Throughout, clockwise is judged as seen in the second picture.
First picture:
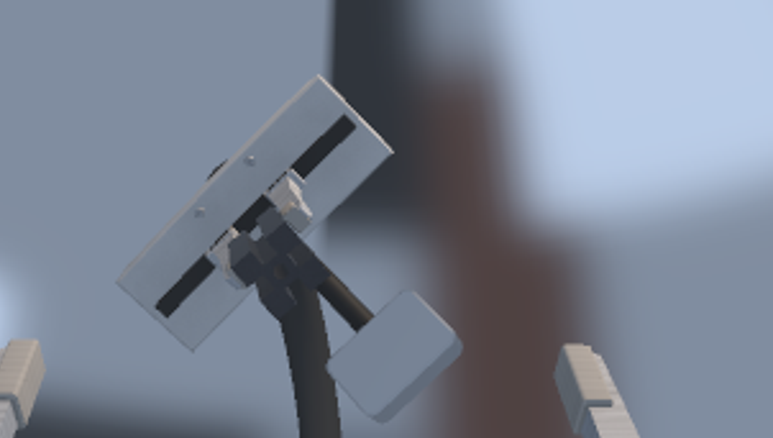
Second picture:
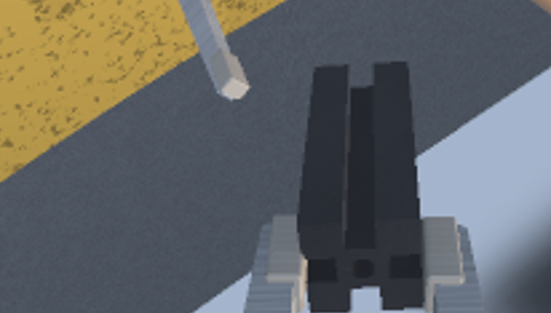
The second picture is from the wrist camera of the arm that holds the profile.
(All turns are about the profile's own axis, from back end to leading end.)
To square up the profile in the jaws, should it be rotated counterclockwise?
No
